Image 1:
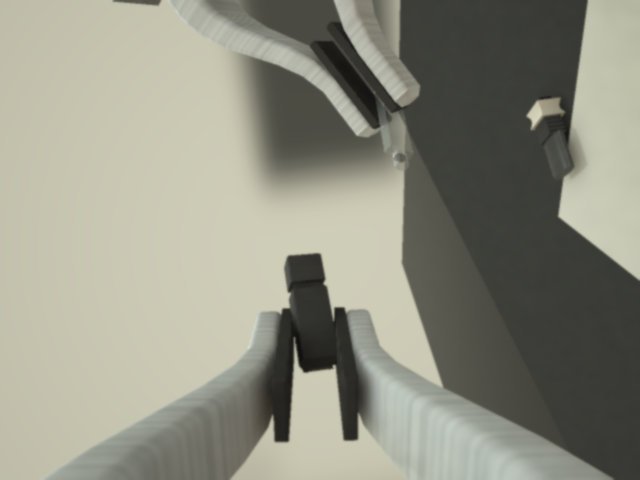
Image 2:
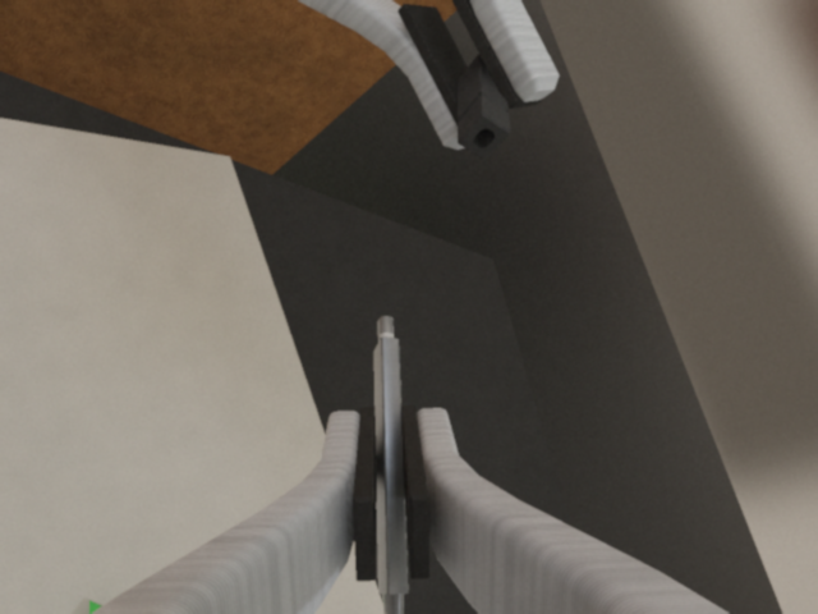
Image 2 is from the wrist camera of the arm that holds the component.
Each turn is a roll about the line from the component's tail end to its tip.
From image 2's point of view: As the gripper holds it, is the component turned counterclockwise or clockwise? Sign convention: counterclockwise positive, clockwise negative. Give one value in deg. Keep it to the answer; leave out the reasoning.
-13.0
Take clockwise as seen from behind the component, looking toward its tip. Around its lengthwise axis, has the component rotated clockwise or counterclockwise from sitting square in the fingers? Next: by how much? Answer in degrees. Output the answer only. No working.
clockwise, 13.0°
